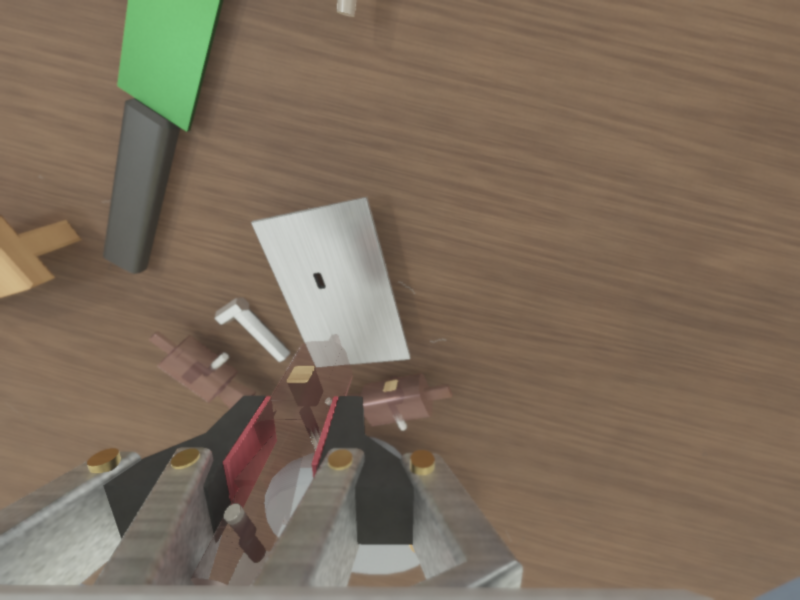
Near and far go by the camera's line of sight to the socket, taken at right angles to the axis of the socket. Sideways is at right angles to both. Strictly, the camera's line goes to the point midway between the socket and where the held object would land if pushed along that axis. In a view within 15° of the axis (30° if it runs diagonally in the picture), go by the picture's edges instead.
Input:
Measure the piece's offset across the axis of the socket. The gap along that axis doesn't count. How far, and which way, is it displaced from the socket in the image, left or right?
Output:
16 mm right

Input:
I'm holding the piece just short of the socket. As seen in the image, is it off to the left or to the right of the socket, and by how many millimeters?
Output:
To the right, 16 mm

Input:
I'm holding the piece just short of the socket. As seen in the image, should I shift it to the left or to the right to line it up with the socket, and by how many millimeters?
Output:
To the left, 16 mm

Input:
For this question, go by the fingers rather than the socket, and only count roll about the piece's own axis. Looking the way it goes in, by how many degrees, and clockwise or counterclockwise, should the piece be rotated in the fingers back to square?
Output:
It should be rotated 9° clockwise back to square.
